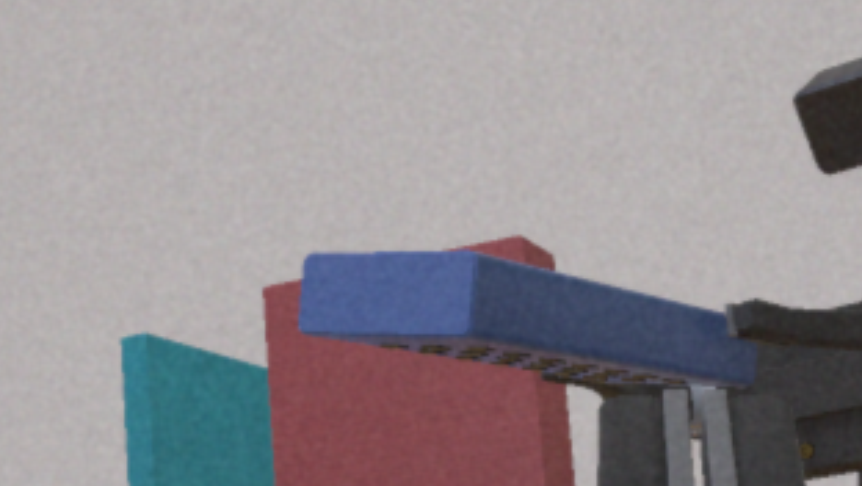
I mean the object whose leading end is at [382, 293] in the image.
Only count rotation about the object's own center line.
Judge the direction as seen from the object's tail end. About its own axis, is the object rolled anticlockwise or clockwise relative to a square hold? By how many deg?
Anticlockwise, 13 deg
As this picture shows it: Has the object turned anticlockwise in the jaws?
No
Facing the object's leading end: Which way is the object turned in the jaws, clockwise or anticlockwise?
Clockwise
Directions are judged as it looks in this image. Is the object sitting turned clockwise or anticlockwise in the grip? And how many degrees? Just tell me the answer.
Clockwise, 13 deg
